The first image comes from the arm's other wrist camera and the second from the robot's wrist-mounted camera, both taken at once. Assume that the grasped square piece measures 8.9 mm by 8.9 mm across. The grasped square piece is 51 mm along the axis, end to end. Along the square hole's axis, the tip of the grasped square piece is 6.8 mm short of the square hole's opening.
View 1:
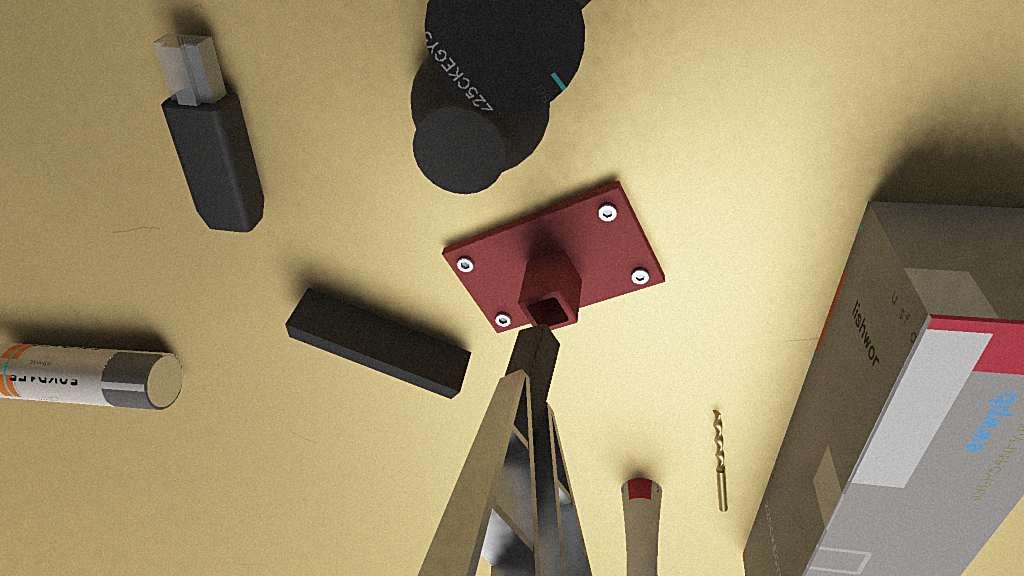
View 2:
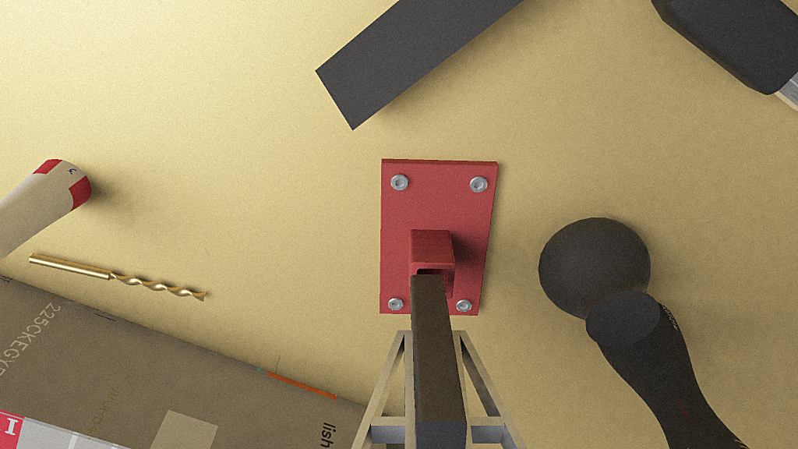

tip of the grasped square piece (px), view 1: (539, 338)
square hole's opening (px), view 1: (547, 313)
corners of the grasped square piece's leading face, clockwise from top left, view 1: (517, 330), (545, 322), (561, 346), (533, 353)
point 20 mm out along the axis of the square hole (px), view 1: (539, 365)
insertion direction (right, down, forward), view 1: [0.15, -0.62, 0.77]
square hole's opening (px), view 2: (432, 281)
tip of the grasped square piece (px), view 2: (426, 288)
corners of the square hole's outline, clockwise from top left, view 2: (416, 268), (449, 269), (446, 294), (415, 294)
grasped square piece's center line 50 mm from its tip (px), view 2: (441, 436)
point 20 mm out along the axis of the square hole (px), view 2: (436, 329)
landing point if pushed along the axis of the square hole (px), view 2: (425, 273)
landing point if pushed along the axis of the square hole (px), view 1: (542, 321)

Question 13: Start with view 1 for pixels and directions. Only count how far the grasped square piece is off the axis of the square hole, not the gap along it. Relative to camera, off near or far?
Far

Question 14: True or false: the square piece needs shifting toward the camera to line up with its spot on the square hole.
True

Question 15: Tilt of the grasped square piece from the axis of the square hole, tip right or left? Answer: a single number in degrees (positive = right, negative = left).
4

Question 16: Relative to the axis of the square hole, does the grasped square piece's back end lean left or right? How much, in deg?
left, 4 deg

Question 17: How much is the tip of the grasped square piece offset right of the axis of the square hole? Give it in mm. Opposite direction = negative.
-1.1

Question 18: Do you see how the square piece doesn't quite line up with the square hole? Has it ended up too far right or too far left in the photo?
It's ended up too far left.

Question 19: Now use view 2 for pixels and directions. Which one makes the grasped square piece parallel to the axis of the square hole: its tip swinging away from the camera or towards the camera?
towards

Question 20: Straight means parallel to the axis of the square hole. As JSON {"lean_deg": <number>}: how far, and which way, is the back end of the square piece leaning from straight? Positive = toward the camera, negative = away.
{"lean_deg": 5}

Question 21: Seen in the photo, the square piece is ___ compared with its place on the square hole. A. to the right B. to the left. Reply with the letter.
B
